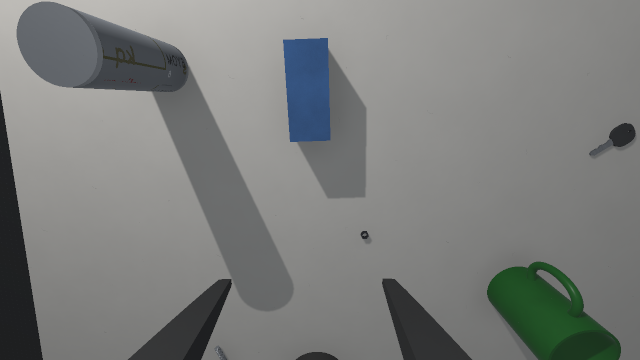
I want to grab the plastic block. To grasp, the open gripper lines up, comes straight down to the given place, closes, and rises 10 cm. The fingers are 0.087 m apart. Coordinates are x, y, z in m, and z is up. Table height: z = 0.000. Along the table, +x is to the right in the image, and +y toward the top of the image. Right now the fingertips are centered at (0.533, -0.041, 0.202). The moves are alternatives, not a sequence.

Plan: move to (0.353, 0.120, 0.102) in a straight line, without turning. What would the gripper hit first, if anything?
The can

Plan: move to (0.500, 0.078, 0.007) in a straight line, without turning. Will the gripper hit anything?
Yes

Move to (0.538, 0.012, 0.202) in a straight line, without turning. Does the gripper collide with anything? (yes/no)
no

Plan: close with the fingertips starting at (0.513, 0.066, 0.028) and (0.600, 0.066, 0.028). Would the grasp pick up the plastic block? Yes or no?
No

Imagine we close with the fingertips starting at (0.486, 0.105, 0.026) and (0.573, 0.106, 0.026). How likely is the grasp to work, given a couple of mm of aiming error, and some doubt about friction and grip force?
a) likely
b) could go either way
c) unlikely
a

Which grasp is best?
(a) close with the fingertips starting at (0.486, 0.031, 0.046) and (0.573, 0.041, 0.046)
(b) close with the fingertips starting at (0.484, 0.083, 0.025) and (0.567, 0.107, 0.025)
(b)

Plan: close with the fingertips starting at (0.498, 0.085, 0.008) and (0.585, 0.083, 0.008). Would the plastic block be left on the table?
No

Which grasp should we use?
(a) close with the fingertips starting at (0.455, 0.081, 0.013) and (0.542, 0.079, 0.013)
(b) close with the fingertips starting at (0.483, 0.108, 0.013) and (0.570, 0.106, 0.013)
(b)

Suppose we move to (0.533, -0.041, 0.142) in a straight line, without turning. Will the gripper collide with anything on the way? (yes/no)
no

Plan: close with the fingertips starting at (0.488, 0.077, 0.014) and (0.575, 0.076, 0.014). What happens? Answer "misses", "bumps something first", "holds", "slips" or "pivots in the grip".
holds
